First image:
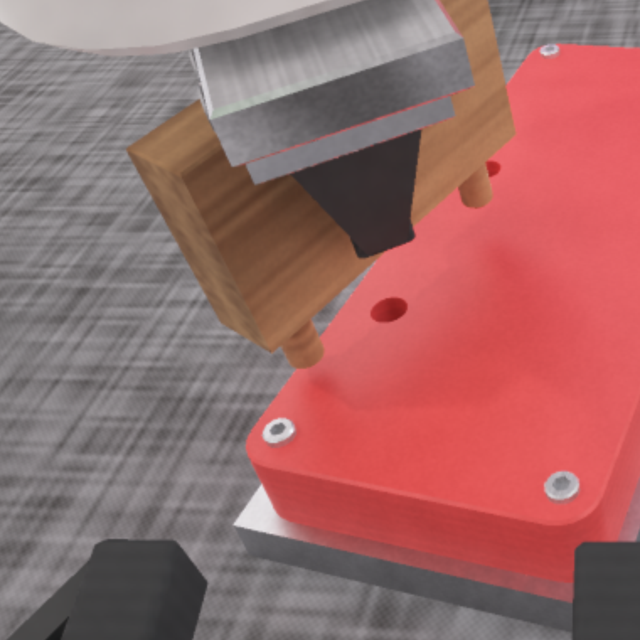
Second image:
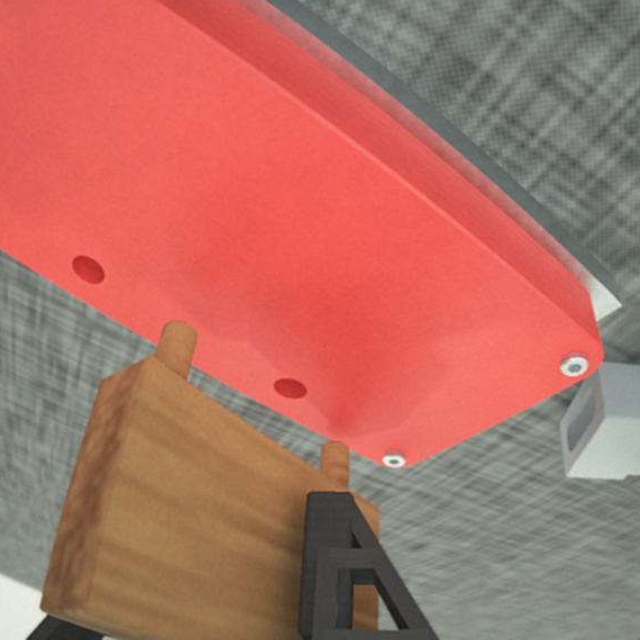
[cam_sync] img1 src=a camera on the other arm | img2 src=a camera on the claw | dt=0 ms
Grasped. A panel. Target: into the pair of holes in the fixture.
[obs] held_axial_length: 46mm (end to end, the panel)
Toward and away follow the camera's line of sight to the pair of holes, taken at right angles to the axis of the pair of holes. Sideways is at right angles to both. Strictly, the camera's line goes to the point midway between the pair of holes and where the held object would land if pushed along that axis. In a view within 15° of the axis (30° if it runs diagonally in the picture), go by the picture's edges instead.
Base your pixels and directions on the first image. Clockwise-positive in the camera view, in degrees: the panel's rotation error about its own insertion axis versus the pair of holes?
18°
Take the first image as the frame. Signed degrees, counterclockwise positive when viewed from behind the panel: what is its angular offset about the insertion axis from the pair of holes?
-18
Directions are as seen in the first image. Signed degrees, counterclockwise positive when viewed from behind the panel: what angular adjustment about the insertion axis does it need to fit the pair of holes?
+18
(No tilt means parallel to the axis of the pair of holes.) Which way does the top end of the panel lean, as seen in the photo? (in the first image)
Left
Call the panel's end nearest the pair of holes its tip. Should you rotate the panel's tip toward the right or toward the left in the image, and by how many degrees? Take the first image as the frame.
Toward the left, 2°
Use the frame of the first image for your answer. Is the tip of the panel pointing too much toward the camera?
No
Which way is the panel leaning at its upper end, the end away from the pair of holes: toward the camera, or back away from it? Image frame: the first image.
Toward the camera
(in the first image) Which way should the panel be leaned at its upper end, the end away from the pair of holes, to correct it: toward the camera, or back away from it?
Back away from it
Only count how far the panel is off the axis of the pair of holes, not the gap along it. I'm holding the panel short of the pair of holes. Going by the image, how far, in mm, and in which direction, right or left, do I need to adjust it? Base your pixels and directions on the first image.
9.0 mm, right
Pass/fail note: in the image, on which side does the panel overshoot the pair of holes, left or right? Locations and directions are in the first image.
Left
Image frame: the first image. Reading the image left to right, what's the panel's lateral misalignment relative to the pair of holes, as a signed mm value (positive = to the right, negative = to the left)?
-9.0 mm
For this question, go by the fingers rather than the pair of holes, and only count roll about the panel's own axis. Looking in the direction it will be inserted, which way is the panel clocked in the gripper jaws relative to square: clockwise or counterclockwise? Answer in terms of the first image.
Counterclockwise
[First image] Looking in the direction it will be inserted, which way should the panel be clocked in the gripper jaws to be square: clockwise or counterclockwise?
Clockwise
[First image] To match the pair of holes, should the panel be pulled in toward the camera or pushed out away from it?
Pushed out
